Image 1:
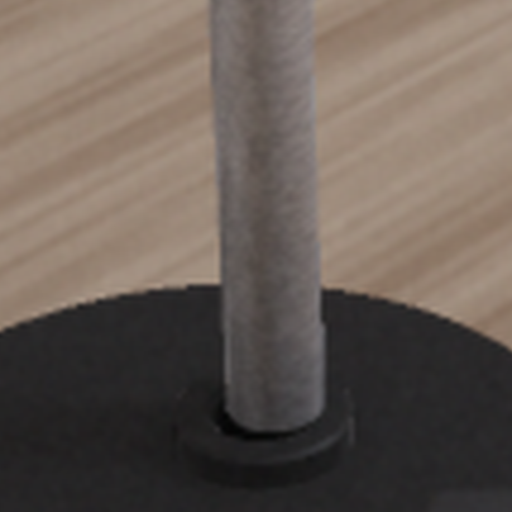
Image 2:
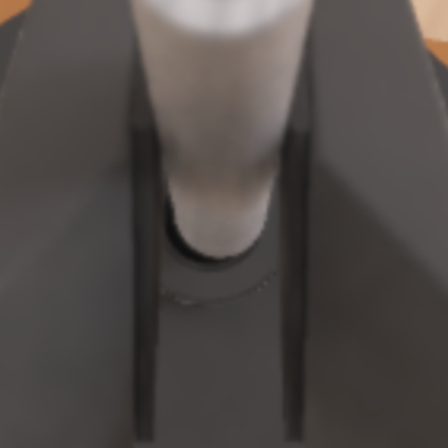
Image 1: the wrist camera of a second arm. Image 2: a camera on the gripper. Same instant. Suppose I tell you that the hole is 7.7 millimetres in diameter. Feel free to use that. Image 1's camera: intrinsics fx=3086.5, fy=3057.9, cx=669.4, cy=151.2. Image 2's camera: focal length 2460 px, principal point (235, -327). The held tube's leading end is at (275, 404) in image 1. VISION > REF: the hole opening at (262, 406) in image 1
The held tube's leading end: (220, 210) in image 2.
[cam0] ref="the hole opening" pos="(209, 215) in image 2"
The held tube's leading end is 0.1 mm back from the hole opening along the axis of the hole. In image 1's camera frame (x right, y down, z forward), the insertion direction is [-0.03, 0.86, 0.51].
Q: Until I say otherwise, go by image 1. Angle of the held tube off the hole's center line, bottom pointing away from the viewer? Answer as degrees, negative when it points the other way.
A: 0

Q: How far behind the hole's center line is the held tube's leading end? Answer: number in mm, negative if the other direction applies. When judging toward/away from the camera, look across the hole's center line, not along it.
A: 0.1

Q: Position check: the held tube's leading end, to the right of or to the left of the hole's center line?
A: Right

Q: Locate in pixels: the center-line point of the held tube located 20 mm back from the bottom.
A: (267, 185)

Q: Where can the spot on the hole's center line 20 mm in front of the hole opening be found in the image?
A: (253, 188)

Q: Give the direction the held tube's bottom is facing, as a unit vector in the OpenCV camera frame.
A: [-0.03, 0.86, 0.51]

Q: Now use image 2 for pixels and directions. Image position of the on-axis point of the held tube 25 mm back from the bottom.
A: (220, 181)

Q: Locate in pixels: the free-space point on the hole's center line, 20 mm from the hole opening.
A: (208, 193)

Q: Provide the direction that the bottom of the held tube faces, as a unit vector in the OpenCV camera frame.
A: [-0.01, 0.29, 0.96]

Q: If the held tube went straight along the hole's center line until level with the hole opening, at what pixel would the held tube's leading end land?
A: (220, 210)

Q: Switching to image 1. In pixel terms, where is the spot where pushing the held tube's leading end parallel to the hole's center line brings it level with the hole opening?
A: (275, 405)
